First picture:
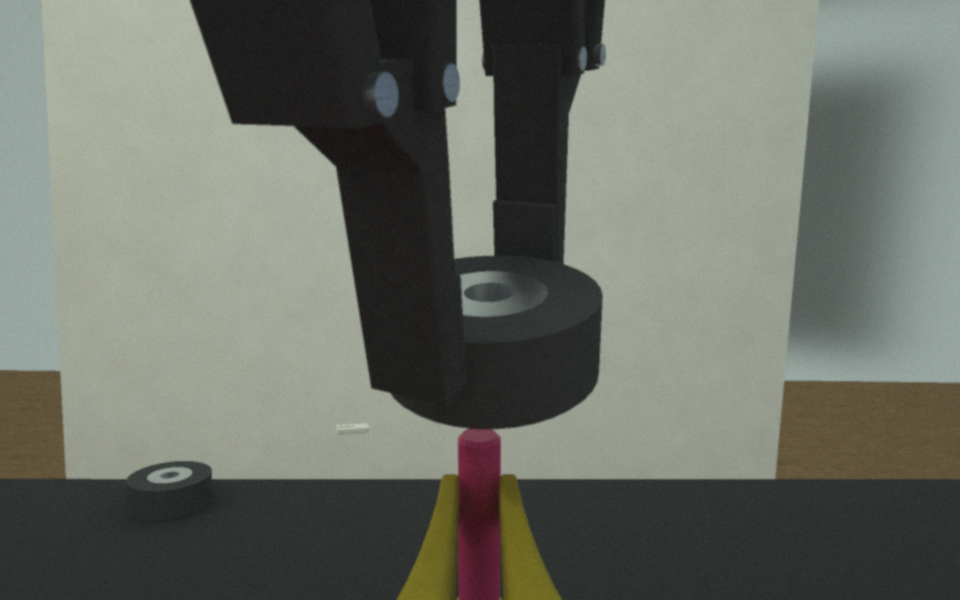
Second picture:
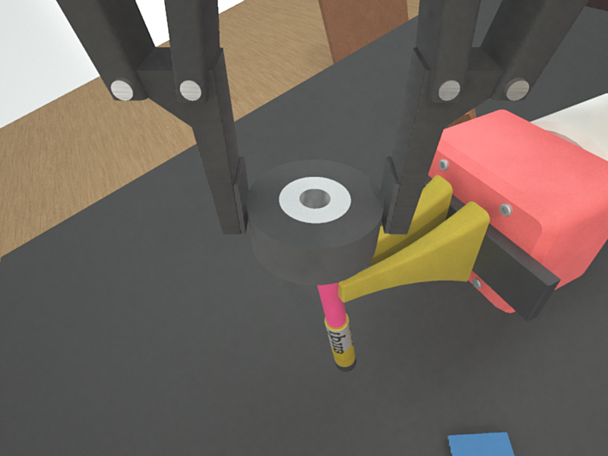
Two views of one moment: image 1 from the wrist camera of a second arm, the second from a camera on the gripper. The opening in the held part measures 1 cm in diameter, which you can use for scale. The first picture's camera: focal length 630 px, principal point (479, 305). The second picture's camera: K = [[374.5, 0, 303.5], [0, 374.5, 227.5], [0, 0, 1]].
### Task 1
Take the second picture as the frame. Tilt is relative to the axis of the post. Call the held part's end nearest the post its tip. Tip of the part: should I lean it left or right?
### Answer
Right.
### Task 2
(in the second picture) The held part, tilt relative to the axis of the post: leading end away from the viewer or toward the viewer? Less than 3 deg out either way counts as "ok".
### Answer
ok
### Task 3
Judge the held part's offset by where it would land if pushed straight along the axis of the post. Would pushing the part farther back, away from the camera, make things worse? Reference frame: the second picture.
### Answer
Yes
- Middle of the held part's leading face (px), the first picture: (491, 370)
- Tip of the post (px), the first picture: (479, 434)
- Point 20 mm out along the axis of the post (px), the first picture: (479, 343)
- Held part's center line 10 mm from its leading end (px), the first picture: (490, 326)
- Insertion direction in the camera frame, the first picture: [0.00, 0.97, 0.24]
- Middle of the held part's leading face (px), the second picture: (313, 236)
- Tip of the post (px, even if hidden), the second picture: (324, 264)
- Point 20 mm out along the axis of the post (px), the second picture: (316, 228)
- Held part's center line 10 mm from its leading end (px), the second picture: (314, 215)
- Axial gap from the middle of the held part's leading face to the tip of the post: 14 mm
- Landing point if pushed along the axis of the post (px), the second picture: (319, 260)
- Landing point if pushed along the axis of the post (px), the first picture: (491, 432)
